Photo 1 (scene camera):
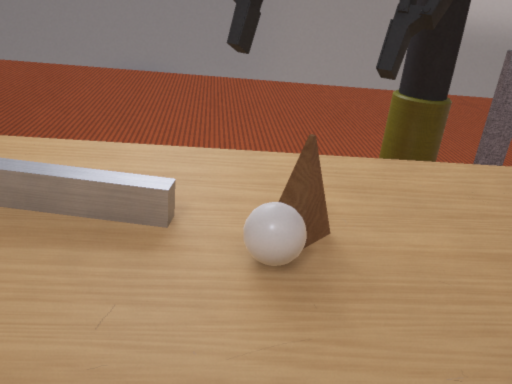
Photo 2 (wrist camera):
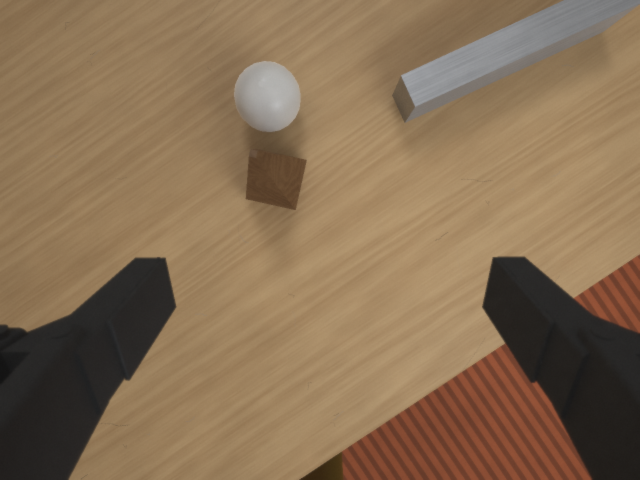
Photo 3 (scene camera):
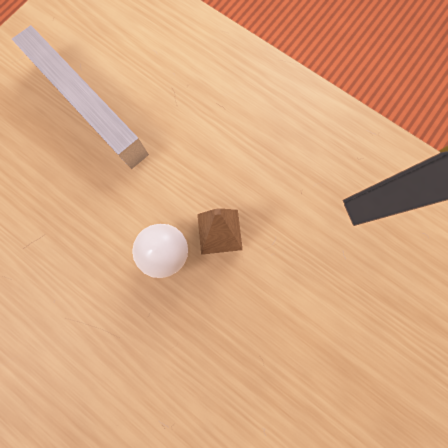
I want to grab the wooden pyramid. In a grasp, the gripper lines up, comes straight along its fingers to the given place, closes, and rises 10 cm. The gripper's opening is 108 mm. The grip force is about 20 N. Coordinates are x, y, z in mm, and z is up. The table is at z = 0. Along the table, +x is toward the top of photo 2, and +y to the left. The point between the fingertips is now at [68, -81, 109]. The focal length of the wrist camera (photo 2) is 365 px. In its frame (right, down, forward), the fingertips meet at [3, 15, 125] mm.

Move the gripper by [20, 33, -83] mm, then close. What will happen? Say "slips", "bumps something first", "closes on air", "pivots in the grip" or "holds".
closes on air

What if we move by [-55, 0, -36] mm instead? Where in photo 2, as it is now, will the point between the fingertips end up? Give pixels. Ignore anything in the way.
[326, 396]

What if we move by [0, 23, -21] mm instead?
[270, 276]

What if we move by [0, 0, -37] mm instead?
[327, 272]

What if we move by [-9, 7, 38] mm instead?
[297, 337]

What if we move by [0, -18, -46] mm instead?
[365, 271]

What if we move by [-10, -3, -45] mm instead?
[335, 292]

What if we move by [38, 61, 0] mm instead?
[152, 171]

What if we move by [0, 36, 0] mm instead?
[222, 282]
